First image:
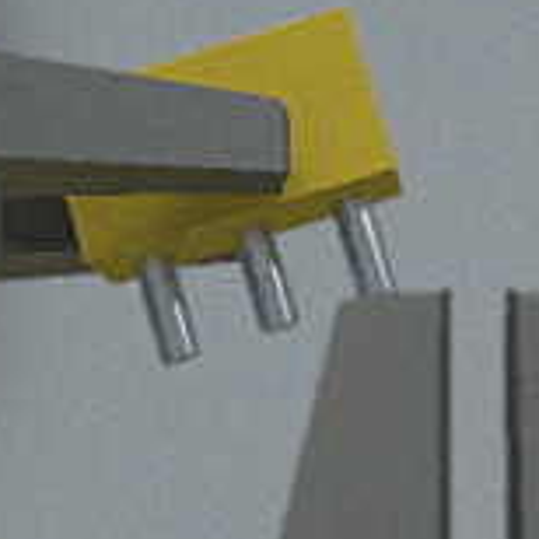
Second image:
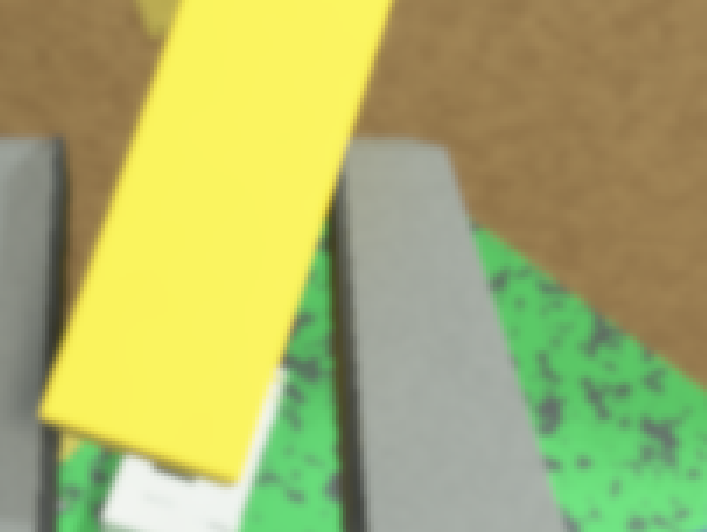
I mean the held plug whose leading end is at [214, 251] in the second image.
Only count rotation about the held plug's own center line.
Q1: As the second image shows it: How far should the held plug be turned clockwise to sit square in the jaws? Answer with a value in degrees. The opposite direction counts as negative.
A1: -18
